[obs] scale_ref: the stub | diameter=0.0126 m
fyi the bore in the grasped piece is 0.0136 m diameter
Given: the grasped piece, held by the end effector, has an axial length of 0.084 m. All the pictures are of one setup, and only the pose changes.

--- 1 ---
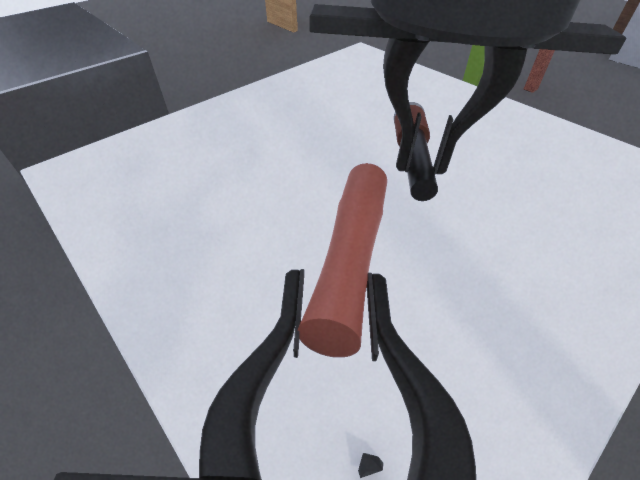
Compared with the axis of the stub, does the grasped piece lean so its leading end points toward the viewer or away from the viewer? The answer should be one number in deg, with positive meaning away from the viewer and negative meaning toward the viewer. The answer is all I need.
4.5
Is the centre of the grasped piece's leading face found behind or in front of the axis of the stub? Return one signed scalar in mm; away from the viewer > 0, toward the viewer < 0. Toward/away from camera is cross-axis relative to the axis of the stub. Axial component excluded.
-13
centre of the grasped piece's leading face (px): (367, 180)

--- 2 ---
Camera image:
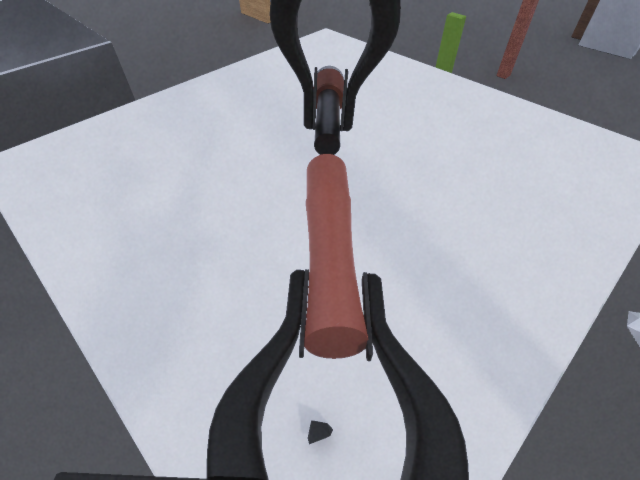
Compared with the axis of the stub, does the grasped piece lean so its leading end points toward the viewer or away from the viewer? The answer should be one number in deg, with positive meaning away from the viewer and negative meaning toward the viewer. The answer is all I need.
-0.2
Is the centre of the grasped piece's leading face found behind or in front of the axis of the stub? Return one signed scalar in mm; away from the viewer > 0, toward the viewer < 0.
1
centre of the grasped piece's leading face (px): (326, 170)

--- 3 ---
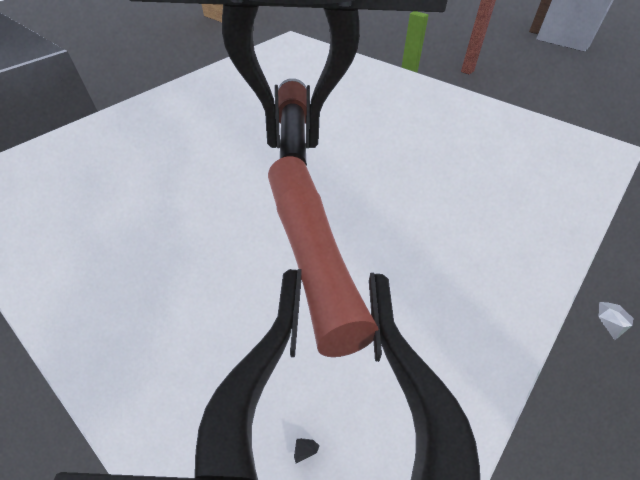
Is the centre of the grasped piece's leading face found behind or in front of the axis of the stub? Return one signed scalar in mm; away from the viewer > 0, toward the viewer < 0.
-1
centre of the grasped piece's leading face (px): (287, 173)

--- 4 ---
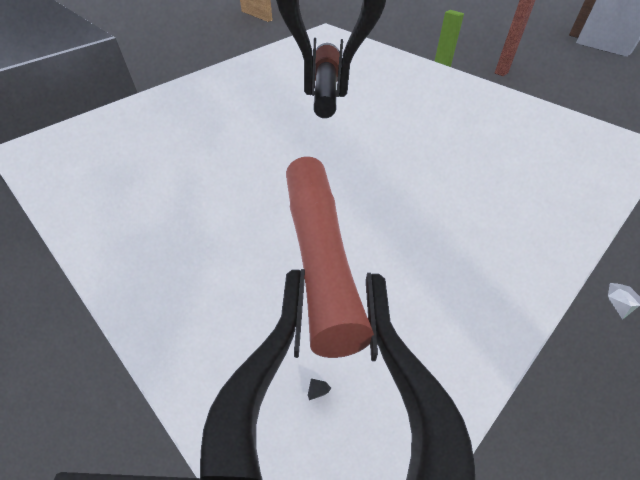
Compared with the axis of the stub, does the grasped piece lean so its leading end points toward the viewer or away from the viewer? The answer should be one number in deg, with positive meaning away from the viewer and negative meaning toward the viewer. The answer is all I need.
1.5
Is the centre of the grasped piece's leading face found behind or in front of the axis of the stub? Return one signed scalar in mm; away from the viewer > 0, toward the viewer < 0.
5
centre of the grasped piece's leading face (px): (305, 173)

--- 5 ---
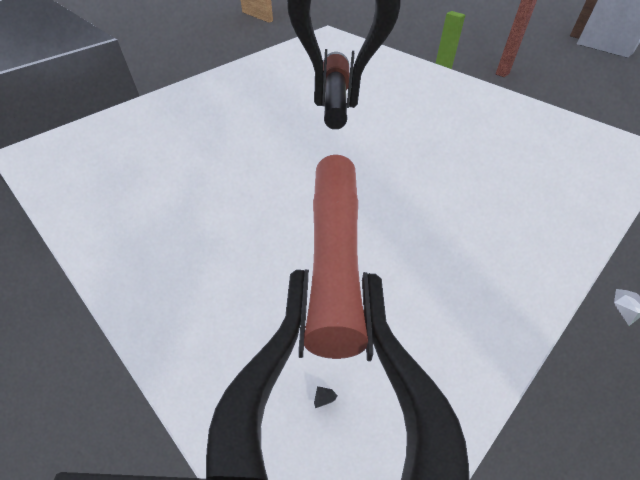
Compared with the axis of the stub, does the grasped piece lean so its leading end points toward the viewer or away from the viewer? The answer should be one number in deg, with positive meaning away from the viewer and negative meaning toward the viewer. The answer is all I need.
0.0
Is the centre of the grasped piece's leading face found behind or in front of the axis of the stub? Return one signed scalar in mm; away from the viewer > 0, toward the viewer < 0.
0
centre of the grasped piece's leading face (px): (335, 171)

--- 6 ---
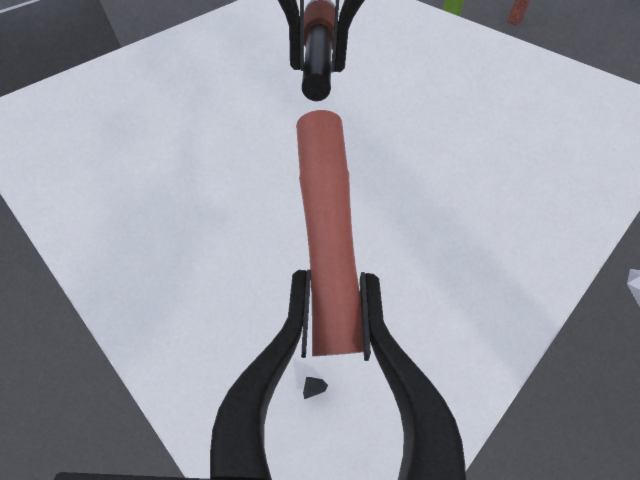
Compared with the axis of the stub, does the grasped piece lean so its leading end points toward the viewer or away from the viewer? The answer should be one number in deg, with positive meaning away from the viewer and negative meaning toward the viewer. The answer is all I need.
-19.4
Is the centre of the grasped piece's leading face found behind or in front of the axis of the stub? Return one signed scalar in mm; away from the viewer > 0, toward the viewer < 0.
0
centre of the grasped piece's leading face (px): (319, 124)

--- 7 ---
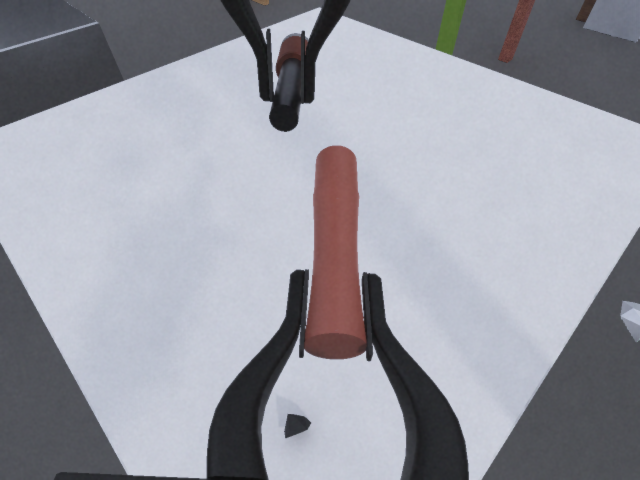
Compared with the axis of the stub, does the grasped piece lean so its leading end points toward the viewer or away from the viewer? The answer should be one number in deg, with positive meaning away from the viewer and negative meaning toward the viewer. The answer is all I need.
-3.1
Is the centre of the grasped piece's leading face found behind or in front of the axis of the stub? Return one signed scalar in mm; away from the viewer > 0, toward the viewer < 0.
12
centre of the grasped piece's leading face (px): (336, 161)

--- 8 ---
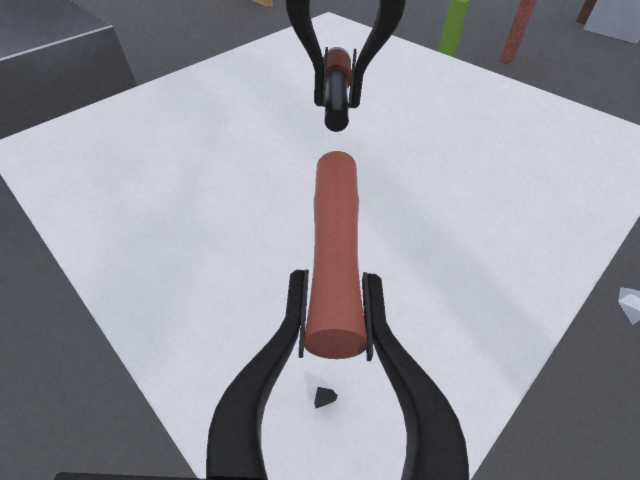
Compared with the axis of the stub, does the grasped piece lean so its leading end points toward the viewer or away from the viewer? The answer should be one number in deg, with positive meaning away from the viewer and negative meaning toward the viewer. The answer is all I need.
-0.2
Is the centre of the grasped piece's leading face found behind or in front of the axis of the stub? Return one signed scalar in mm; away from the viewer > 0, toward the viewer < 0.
0
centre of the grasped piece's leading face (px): (336, 167)
